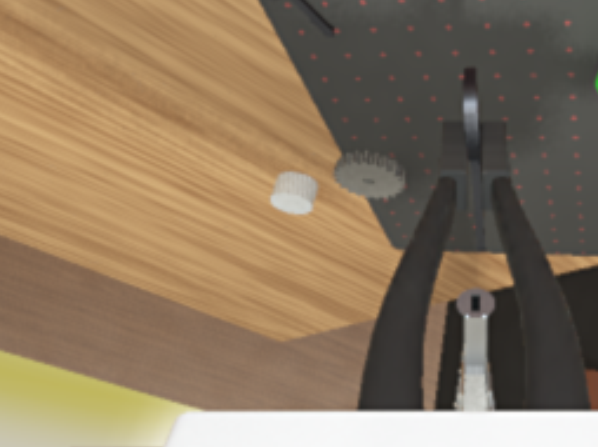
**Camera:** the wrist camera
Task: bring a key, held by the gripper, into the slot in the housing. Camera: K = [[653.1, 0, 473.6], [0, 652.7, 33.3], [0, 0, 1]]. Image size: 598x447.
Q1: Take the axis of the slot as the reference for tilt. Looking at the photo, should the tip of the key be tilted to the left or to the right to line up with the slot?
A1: To the left.

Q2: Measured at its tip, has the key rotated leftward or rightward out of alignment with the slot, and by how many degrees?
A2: Rightward, 4°

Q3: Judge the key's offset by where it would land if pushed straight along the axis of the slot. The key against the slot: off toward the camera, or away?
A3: toward the camera

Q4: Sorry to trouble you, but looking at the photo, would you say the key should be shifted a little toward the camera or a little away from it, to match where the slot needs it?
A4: away

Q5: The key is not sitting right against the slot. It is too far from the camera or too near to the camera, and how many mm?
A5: Too near to the camera, by 4.0 mm.

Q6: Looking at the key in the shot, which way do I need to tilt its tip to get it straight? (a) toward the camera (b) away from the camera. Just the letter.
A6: b

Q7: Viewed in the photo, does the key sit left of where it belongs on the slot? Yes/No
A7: No
